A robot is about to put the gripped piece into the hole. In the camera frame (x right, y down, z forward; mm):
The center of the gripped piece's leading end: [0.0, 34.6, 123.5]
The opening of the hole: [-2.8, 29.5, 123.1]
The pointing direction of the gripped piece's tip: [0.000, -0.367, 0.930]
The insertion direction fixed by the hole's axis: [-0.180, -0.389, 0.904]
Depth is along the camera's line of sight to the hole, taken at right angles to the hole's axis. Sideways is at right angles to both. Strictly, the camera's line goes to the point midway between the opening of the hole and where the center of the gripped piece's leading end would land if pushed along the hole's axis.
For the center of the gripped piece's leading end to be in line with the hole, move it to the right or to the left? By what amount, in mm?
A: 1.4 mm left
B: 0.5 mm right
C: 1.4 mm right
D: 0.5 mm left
A

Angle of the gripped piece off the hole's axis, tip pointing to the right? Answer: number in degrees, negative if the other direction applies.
9.7

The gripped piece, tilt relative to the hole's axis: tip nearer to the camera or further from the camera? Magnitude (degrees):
further, 3.9°

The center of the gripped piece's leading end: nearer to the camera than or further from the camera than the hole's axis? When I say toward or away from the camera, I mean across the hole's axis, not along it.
further
